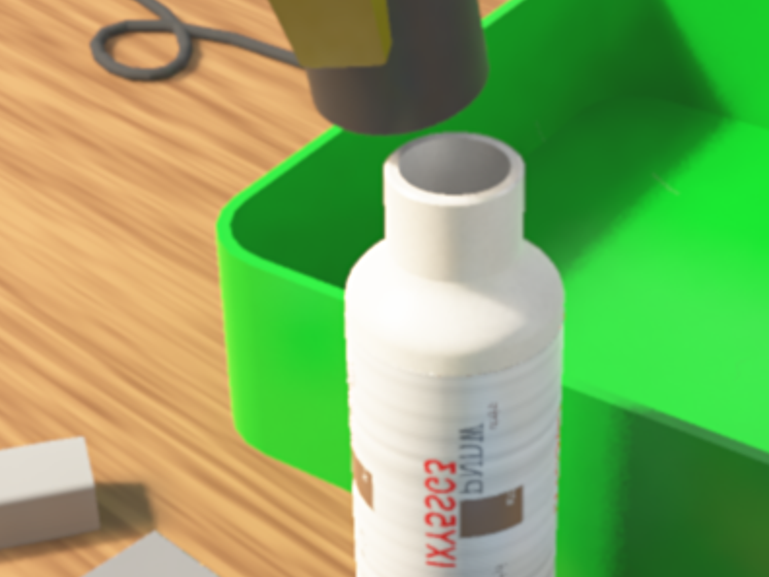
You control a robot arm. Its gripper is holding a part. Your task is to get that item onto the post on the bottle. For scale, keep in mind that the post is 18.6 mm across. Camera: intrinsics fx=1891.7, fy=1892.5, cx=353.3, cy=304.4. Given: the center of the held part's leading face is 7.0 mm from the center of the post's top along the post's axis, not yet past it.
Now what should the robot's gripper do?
Swing the part's back end 8° to the right and 8° away from the viewer, pivoting on its lower end. Shift the part 0.0072 m to the right and 0.0111 m toward the viewer. Then slide it straight on.
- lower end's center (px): [400, 81]
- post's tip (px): [454, 166]
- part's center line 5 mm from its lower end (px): [394, 51]
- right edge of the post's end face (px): [523, 165]
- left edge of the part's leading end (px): [312, 92]
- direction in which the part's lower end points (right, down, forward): [0.18, 0.73, 0.66]
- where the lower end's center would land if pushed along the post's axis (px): [401, 125]
